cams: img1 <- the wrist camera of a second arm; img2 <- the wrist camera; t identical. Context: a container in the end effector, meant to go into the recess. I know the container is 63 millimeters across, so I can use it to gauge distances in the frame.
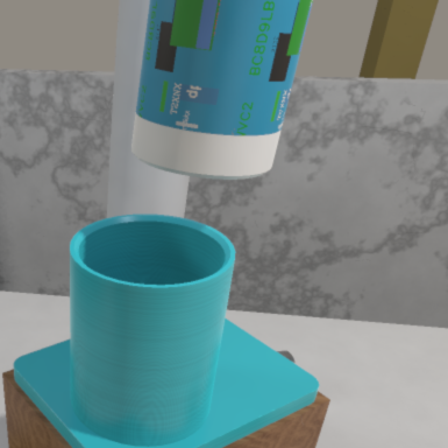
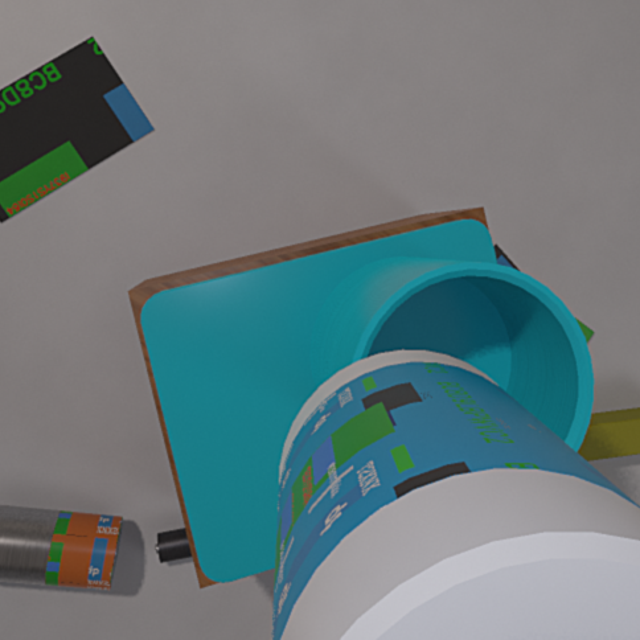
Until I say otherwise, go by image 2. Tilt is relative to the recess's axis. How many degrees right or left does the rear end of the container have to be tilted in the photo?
6° right.
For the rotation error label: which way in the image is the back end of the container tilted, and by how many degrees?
Left, 6°
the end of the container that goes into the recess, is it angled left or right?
right
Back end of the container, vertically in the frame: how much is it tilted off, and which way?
2°, down
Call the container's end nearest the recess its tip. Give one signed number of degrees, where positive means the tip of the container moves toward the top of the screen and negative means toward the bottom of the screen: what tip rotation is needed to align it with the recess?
-2
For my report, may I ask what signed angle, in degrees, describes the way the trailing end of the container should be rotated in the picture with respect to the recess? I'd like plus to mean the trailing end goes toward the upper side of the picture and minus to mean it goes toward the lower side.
+2°
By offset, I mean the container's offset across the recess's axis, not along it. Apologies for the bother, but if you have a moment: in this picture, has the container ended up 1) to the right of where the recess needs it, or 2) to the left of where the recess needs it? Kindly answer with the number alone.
2
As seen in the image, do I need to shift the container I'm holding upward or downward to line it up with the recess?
upward
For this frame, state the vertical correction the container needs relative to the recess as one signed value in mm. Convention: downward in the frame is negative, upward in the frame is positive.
+14 mm
